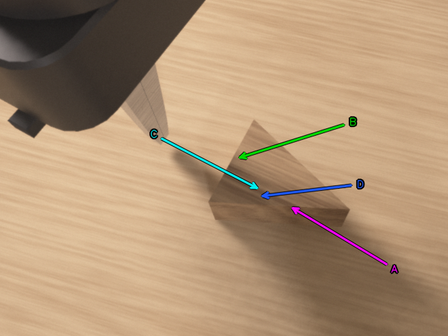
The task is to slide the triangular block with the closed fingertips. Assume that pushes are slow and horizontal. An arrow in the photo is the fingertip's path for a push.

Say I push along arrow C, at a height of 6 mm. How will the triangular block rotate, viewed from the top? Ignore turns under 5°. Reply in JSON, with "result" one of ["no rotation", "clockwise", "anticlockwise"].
{"result": "no rotation"}
